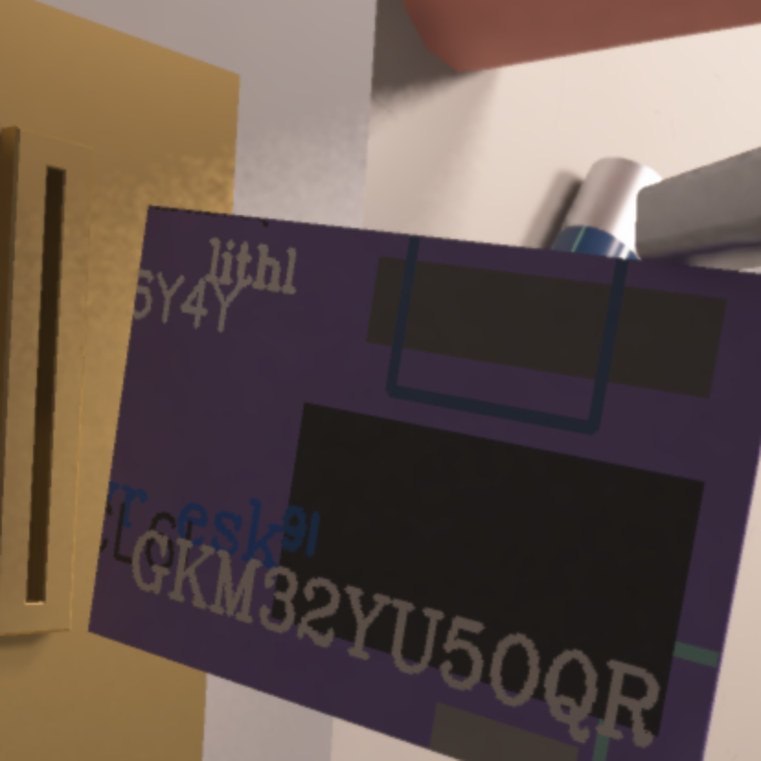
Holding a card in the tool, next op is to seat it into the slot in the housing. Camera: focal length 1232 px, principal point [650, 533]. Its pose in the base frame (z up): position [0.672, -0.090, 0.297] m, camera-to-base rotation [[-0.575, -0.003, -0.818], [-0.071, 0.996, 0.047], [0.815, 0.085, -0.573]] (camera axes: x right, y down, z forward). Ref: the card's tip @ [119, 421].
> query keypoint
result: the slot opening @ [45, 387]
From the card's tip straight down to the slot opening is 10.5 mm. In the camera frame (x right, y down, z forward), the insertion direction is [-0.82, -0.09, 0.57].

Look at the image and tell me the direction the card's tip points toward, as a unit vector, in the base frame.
[0.14, -0.11, -0.98]

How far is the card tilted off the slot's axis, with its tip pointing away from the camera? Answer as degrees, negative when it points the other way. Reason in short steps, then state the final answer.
Tip at [119, 421]
50 mm back along its center line: [435, 493]
If it were straight, that would be at [397, 437]
The difference has a component of 45.7 px away from the camera
At about 6.99 px/mm, that's 45.7 / 6.99 = 6.5 mm
Its back end leans asin(6.5 / 50) = 7° that way, so its tip points toward the camera
Answer: -7

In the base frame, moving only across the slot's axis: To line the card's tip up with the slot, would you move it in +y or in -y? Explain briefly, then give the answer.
Move down in the image ≈ -3.8 mm, along [-0.04, 1.00, 0.00]
Move away from the camera ≈ -3.7 mm, along [-1.00, -0.04, 0.00]
y: -3.8 × 1.0 + -3.7 × -0.04 = -3.7 mm
Answer: -y

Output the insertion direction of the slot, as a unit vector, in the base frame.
[0.00, 0.00, -1.00]

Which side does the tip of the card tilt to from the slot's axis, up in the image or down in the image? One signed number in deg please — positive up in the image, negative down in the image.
7

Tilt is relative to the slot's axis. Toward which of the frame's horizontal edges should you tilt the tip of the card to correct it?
Toward the bottom edge

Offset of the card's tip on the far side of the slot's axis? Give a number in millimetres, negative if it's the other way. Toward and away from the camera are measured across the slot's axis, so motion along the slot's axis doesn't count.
3.7

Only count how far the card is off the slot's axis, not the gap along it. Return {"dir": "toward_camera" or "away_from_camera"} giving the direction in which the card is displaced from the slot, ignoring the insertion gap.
{"dir": "away_from_camera"}

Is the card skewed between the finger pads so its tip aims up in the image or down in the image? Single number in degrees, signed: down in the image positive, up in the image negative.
-10

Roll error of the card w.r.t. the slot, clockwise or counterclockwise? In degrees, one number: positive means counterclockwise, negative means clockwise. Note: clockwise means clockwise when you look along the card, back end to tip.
-1

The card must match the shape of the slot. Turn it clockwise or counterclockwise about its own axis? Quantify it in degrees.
Counterclockwise, 1°

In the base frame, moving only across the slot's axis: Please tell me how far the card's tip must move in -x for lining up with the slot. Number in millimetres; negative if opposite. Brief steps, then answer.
Move down in the image ≈ -3.8 mm, along [-0.04, 1.00, 0.00]
Move away from the camera ≈ -3.7 mm, along [-1.00, -0.04, 0.00]
x: -3.8 × -0.04 + -3.7 × -1.0 = 3.9 mm
Answer: -3.9
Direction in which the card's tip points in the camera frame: [-0.87, -0.20, 0.45]
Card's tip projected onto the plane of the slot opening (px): [73, 418]
